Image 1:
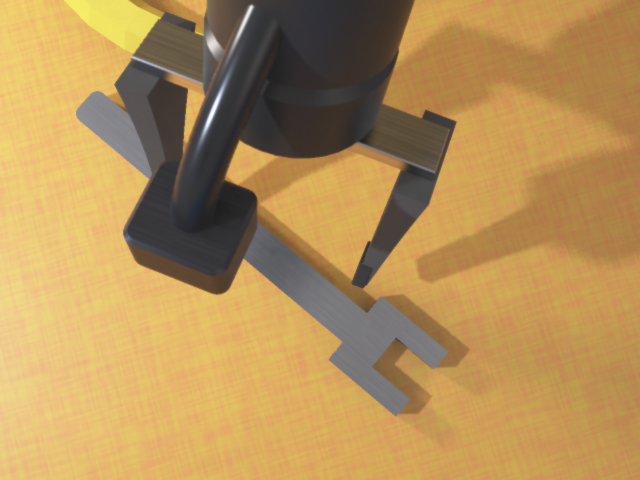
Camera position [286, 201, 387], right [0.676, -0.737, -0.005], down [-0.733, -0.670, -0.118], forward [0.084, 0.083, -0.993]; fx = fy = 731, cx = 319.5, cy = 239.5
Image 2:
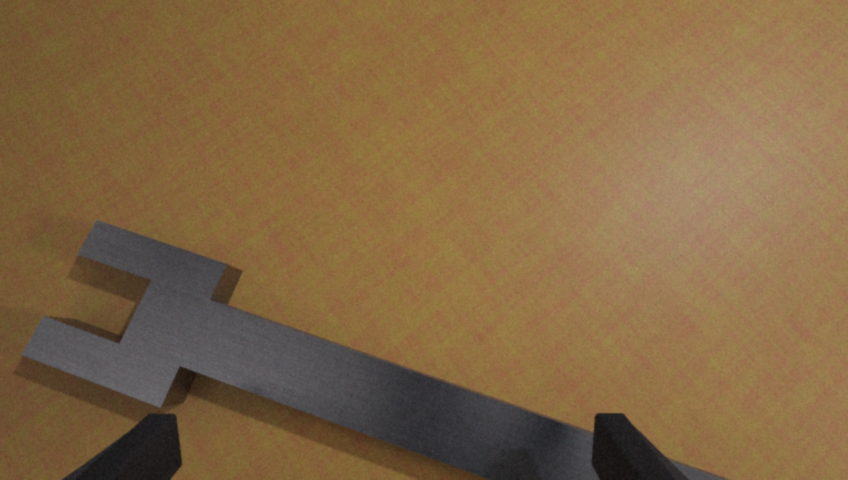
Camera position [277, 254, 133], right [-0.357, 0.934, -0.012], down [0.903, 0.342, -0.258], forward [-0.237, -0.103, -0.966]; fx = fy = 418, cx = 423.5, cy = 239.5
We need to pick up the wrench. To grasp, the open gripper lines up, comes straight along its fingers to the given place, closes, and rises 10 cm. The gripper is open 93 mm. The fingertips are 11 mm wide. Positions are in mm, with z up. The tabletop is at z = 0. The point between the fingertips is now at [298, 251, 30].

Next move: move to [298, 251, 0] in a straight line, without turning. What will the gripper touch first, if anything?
The wrench
